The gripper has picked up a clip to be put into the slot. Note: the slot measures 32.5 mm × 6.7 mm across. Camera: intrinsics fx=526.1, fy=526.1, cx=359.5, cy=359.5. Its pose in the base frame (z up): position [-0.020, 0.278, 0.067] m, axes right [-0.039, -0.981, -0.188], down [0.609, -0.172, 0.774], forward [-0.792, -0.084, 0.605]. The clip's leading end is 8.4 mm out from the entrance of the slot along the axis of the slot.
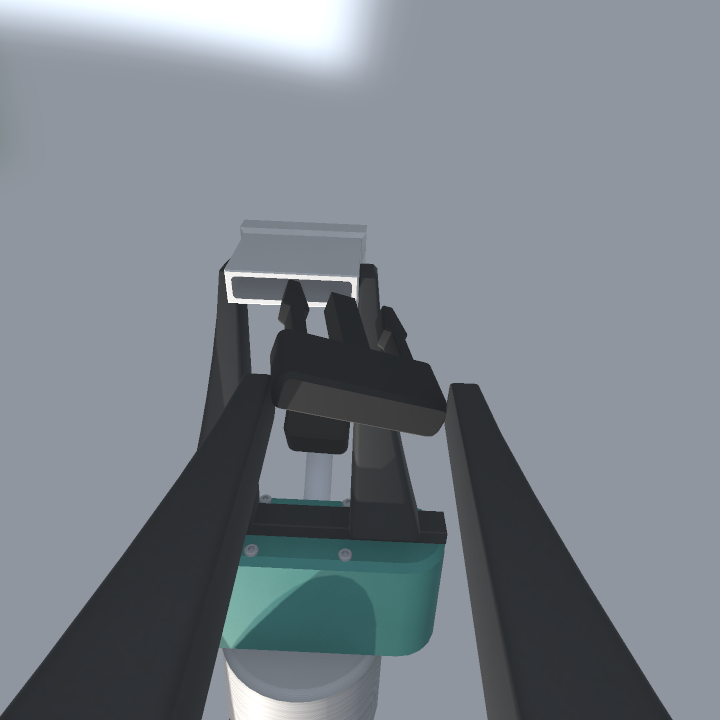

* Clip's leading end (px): (339,303)
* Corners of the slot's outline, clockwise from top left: (230,276), (352,281), (351,303), (233,298)
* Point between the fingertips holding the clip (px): (360,397)
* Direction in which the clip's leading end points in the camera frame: [-0.15, -0.58, 0.80]
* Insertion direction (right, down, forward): [0.03, -0.57, 0.82]
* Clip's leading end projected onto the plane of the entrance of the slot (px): (340,288)
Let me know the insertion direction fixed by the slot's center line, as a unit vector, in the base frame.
[-1.00, 0.00, 0.05]
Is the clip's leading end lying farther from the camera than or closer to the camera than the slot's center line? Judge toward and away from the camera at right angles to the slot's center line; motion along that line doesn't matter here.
Closer
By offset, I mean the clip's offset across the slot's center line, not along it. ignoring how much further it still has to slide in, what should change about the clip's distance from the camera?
make it farther
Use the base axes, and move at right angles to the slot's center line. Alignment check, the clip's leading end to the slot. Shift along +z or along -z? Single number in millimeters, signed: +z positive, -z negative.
3.1
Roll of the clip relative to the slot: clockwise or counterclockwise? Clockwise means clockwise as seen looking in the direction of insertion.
Clockwise
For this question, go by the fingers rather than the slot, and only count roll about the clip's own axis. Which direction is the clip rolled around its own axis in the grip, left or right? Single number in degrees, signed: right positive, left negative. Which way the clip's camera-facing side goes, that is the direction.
19.8
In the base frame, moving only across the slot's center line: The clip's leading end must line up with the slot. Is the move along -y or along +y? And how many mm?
+y, 13.0 mm
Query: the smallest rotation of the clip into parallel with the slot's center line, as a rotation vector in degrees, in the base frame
[1, -1, 11]
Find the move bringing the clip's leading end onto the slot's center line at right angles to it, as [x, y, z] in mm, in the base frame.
[0.2, 13.0, 3.1]
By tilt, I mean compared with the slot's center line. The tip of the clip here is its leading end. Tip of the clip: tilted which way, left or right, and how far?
10.6° to the left
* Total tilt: 10.7 deg
